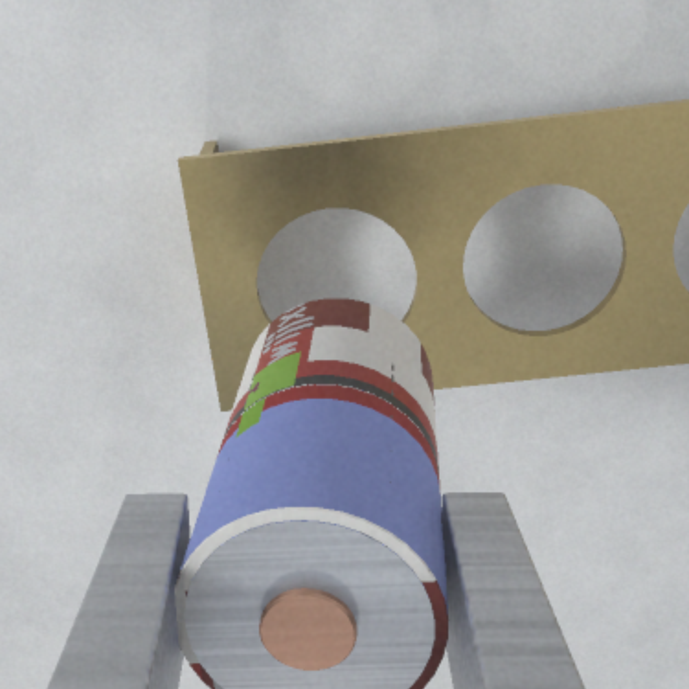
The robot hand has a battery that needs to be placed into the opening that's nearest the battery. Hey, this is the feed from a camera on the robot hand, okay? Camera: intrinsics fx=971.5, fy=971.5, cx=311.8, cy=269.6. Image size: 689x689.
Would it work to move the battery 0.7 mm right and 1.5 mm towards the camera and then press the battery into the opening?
Not yet. Swing the battery's back end 5° right, pivoting on its tip. Then make that move, and push it straight in.
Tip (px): (338, 383)
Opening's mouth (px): (336, 284)
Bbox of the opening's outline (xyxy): [256, 208, 417, 357]
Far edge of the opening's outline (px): (340, 357)
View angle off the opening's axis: 22°
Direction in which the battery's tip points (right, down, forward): [0.08, -0.36, 0.93]
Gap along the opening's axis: 42.4 mm
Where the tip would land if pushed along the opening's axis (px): (334, 291)
